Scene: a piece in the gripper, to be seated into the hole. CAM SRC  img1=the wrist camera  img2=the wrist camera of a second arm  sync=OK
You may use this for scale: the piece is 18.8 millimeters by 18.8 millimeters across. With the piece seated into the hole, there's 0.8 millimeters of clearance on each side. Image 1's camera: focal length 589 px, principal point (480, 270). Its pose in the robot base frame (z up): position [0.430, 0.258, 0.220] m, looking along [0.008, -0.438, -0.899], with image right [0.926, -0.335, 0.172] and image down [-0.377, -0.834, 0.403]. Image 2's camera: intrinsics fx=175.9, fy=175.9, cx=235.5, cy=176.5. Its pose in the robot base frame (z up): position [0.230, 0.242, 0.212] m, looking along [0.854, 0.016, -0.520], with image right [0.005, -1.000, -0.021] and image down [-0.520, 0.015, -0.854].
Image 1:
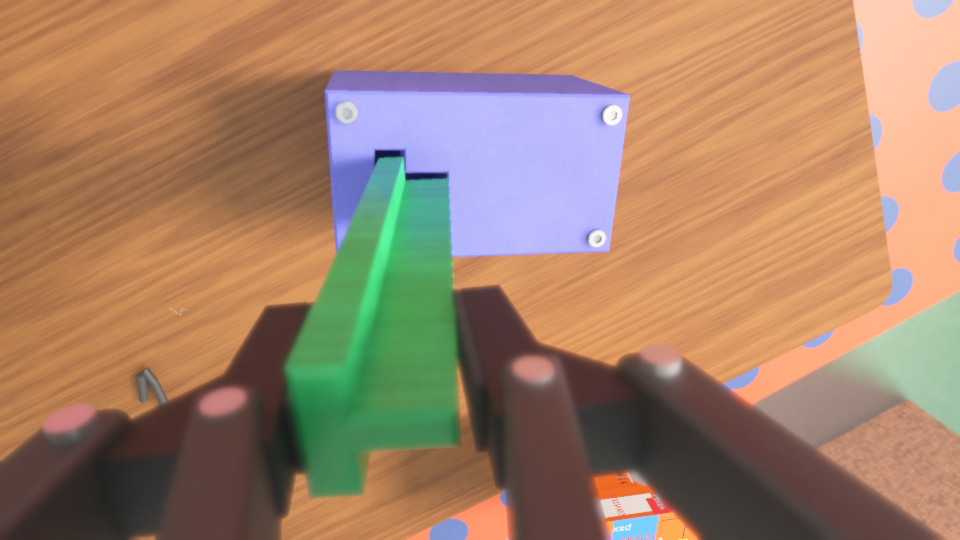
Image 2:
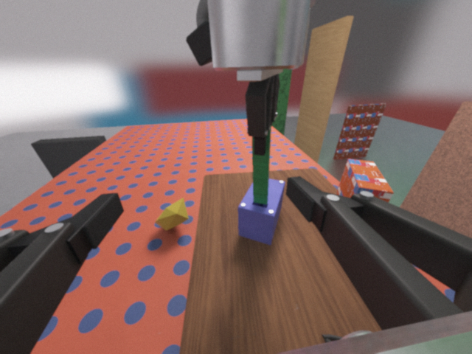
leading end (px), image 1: (416, 188)
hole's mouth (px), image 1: (411, 185)
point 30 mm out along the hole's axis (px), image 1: (420, 219)
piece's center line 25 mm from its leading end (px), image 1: (411, 216)
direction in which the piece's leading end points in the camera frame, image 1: [-0.06, -0.39, 0.92]
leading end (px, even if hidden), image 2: (261, 199)
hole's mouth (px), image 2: (261, 201)
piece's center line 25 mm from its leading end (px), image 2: (261, 185)
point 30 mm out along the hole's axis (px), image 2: (262, 183)
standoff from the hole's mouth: 3.3 mm
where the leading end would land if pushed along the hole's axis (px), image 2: (261, 201)
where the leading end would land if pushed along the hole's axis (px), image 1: (415, 185)
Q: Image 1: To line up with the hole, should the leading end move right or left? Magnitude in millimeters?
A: 1.0 mm left
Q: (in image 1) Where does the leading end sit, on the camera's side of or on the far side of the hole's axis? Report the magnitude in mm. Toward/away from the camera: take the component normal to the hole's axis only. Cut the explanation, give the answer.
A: 0.3 mm to the far side
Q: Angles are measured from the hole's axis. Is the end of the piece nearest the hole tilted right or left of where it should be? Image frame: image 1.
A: right
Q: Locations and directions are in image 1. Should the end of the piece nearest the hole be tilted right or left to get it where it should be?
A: left
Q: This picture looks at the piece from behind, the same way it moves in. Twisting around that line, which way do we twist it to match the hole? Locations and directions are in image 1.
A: Clockwise.
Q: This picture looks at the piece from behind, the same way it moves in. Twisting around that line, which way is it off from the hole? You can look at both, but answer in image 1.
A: Counterclockwise.
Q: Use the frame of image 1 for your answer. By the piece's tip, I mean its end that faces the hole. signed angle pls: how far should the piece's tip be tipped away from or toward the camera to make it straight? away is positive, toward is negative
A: -2°
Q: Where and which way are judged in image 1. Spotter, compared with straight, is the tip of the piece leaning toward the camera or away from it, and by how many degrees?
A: Away from the camera, 2°
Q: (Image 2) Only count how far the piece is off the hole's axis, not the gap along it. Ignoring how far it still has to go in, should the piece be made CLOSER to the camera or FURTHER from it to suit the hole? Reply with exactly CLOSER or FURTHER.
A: CLOSER
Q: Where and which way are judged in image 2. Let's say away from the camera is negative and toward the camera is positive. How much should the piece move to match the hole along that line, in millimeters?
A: +1.0 mm
